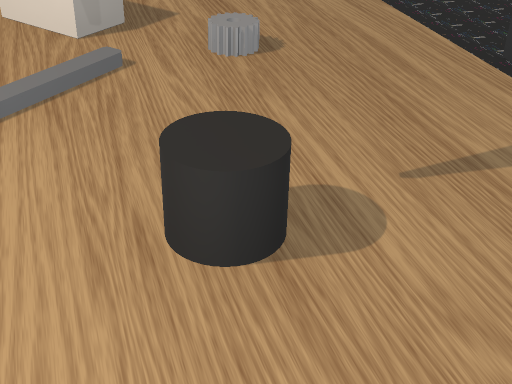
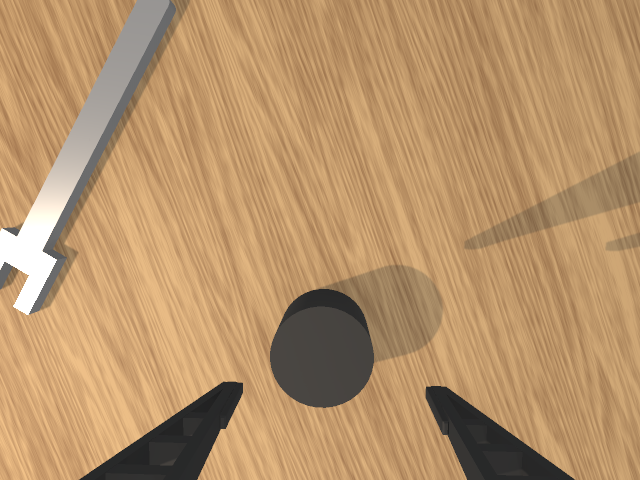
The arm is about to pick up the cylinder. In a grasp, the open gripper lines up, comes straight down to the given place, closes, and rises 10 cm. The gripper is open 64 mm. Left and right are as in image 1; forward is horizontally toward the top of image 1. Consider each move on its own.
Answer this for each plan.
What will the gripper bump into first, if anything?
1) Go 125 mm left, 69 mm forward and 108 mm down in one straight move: The wrench
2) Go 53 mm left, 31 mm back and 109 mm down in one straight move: The cylinder
